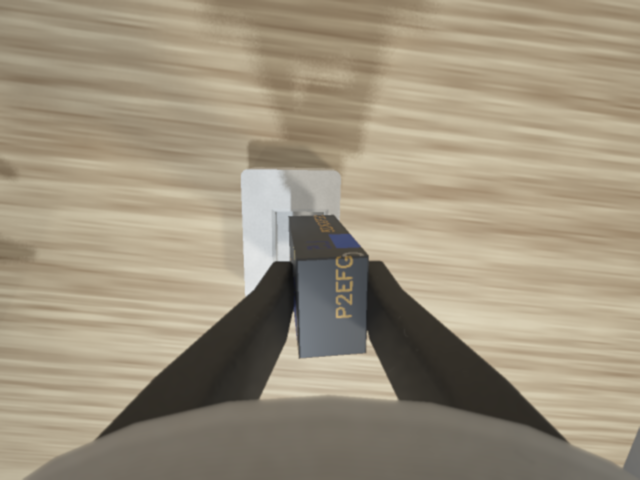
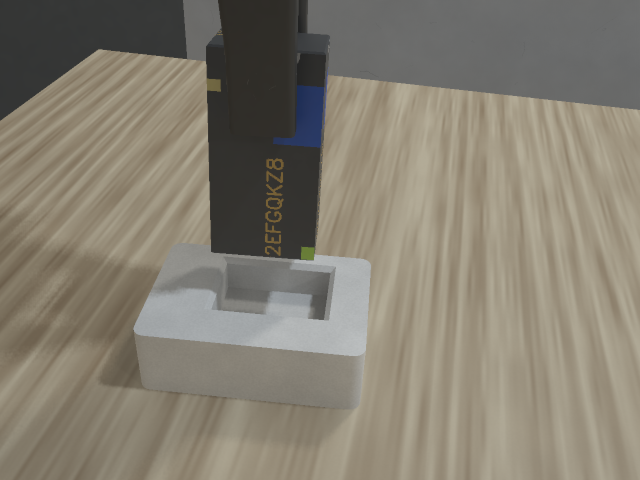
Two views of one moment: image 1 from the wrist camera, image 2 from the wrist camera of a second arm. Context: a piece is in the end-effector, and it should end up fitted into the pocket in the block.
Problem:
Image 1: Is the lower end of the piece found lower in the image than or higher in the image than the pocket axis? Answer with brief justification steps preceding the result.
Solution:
Tip at (311, 248), pocket at (299, 246)
Gap along the axis ≈ 16.5 mm
Pushed straight in, it lands at (311, 241)
Its miss has a component of 5.5 px up in the image
Scale that way ≈ 1.59 px/mm
Offset = 5.5 / 1.59 = 3.5 mm
Final answer: Higher
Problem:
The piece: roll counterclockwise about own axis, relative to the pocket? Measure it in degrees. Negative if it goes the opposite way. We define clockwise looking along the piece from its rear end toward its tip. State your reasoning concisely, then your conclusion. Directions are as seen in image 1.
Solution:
Across its tip, its midline runs from (290, 249) to (332, 247)
Matched to the pocket, that would run from (290, 248) to (332, 248)
So it's rolled about 2° counterclockwise
Final answer: 2
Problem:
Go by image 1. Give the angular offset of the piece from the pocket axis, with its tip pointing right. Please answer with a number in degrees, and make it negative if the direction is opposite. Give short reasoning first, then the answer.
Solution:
Tip at (311, 248)
50 mm back along its center line: (323, 281)
If it were straight, that would be at (312, 280)
The difference has a component of 10.8 px right
At about 2.36 px/mm, that's 10.8 / 2.36 = 4.6 mm
Its rear end leans asin(4.6 / 50) = 5° that way, so its tip points left
Final answer: -5
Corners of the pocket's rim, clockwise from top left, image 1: (274, 211), (324, 212), (323, 280), (275, 279)
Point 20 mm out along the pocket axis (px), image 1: (298, 256)
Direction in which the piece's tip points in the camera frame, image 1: [-0.12, -0.25, 0.96]
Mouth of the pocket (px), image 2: (273, 286)
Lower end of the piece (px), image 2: (266, 241)
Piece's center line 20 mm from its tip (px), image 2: (267, 194)
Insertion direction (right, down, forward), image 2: [-0.04, 0.82, 0.57]
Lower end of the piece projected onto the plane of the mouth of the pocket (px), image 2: (266, 274)
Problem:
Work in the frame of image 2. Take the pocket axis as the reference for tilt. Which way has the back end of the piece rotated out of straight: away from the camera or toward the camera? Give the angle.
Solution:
Away from the camera, 5°
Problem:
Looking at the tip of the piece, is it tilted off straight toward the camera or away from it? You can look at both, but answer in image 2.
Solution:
Toward
